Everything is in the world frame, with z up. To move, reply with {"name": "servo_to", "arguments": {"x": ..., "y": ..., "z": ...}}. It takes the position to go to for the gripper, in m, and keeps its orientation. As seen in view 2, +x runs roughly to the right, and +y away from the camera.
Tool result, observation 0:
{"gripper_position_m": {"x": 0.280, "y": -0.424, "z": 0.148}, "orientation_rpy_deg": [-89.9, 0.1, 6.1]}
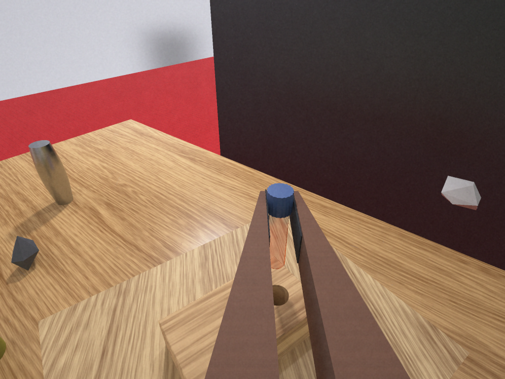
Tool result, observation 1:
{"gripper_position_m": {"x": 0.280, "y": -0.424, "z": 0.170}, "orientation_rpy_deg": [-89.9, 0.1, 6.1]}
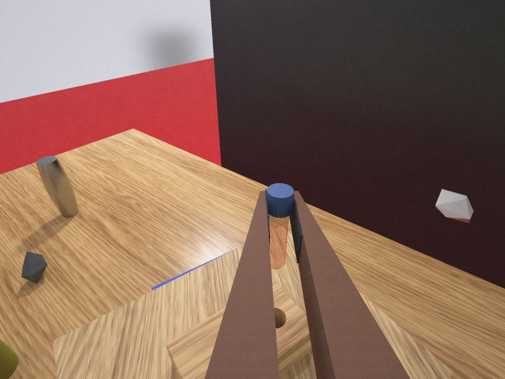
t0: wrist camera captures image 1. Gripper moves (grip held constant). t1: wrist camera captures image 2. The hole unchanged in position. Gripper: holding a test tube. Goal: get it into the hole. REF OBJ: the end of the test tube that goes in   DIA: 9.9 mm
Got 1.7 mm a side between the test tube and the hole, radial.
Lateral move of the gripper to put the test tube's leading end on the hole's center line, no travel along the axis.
{"name": "servo_to", "arguments": {"x": 0.282, "y": -0.434, "z": 0.170}}
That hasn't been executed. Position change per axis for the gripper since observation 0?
{"x": 0.000, "y": 0.000, "z": 0.022}
